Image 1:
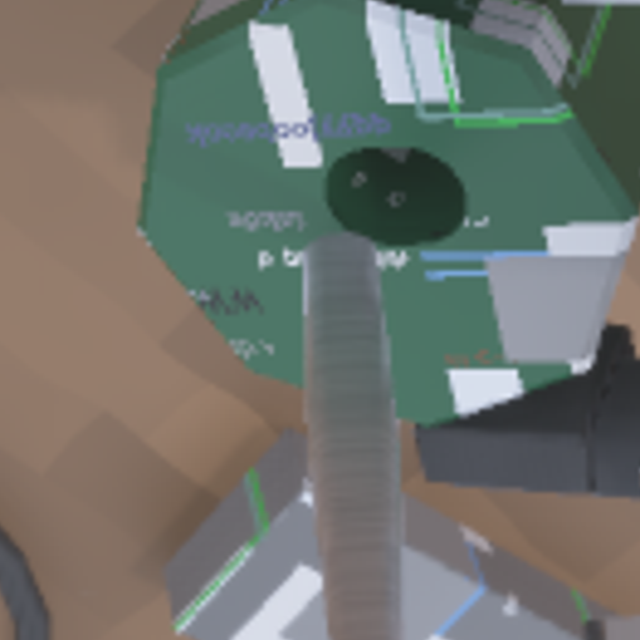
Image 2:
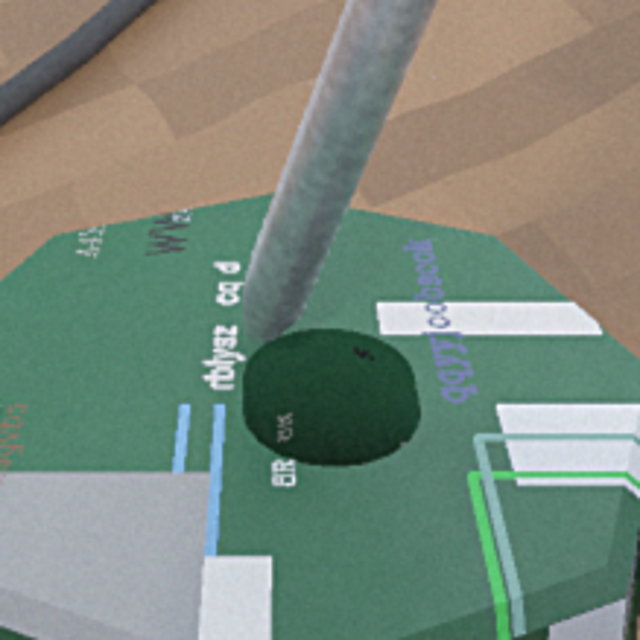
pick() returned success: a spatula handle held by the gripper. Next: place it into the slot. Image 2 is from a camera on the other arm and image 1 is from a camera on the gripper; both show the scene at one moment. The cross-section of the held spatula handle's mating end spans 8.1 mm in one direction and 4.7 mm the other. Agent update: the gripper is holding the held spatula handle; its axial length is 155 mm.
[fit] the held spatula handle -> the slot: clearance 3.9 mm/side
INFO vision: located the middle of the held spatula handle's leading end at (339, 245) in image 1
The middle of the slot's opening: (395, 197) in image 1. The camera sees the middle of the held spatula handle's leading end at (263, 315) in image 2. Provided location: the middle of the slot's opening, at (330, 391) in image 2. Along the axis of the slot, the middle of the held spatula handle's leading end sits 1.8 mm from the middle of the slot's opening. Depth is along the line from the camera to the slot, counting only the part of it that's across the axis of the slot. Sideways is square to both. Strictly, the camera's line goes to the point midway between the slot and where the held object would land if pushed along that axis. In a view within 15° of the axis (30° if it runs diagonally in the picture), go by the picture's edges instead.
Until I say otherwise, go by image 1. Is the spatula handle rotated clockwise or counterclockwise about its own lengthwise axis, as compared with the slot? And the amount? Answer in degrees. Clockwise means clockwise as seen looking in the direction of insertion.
clockwise, 6.8 degrees
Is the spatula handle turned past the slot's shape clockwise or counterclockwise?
clockwise
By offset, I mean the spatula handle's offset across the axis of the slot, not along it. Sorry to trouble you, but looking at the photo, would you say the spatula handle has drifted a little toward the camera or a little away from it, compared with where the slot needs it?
away
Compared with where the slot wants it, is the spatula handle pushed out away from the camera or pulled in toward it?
Pushed out
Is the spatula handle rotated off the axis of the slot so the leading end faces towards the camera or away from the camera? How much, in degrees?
away, 22.9 degrees
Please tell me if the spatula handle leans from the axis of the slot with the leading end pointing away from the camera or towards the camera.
away
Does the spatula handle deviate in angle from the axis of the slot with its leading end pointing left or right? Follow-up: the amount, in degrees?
left, 8.8 degrees
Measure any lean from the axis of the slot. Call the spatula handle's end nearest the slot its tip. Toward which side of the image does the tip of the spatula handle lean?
Left
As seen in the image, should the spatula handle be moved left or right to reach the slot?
Right
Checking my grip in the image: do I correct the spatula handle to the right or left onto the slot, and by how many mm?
Right, 3 mm
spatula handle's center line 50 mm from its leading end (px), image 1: (351, 423)
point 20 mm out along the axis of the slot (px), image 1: (347, 309)
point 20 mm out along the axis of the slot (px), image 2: (334, 137)
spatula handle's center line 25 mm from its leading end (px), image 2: (358, 82)
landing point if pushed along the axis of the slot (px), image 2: (263, 335)
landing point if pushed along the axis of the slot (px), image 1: (343, 235)
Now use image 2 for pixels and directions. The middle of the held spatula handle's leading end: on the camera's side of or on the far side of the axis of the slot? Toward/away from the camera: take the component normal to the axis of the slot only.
far side
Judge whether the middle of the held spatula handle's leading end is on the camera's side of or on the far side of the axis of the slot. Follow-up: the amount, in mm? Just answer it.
far side, 7 mm
